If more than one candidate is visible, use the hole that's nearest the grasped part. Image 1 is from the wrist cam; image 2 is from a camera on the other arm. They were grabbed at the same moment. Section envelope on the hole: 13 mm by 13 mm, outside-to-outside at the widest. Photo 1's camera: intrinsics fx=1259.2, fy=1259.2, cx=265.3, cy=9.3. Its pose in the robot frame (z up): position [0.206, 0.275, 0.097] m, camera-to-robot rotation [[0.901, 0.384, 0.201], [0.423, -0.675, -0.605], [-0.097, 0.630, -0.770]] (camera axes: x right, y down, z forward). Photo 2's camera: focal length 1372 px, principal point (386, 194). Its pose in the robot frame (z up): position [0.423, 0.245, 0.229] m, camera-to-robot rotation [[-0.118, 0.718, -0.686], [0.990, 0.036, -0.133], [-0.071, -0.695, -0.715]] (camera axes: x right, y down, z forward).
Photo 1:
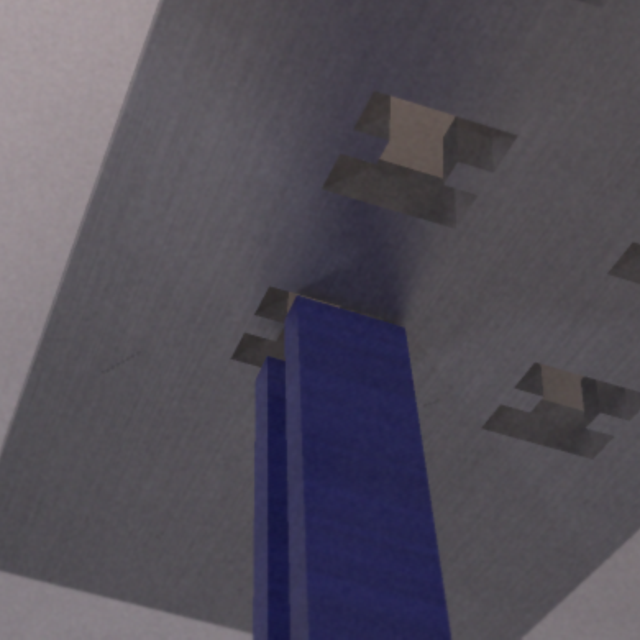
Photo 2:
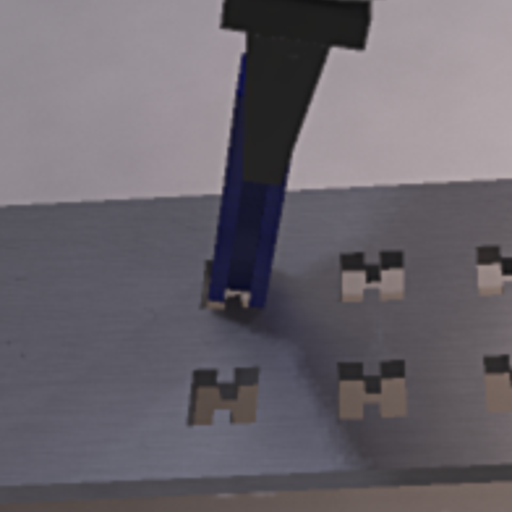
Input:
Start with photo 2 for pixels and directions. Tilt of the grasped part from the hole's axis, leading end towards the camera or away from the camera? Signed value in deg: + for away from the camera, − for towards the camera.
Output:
5
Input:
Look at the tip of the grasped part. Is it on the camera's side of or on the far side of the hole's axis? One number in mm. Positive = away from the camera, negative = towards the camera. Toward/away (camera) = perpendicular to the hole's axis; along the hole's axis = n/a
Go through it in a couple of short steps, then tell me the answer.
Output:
Photo 2: leading end at (238, 283), hole at (234, 282)
Photo 1: leading end at (329, 351), hole at (310, 341)
Let g be the gap along the axis, d the offset away from photo 2's camera, and s the offset to the right in photo 2
s ≈ 0.8 mm
In photo 2 it looks -0.4 mm out along the axis: 0.67 g + 0.75 d = -0.4
In photo 1 it looks 1.9 mm across the axis (right is positive): -1.0 d + 0.05 s = 1.9
Solving: g = 1.5 mm, d = -1.9 mm
=> -1.9
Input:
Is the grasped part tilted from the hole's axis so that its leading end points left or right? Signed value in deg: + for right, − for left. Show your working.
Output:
Leading end at (238, 283)
20 mm back along its center line: (249, 217)
If it were straight, that would be at (223, 215)
The difference has a component of 24.8 px right
At about 5.27 px/mm, that's 24.8 / 5.27 = 4.7 mm
Its back end leans asin(4.7 / 20) = 14° that way, so its leading end points left
=> -14
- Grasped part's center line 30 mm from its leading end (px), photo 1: (346, 614)
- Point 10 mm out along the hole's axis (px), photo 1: (303, 429)
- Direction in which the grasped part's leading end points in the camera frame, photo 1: [0.00, -0.44, 0.90]
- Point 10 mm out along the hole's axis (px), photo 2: (226, 249)
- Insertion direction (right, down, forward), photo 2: [0.07, 0.70, 0.72]
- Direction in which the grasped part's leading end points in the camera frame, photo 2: [-0.18, 0.67, 0.72]
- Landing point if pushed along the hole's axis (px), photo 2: (239, 288)
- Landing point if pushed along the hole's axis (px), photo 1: (330, 338)
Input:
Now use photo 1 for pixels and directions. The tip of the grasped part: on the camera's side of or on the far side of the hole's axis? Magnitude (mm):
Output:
Camera's side, 0.7 mm
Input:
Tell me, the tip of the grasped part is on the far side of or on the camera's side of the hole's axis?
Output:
Camera's side
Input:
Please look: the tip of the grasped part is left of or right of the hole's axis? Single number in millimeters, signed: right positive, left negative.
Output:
1.9
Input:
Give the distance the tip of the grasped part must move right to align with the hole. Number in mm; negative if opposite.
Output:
-1.9
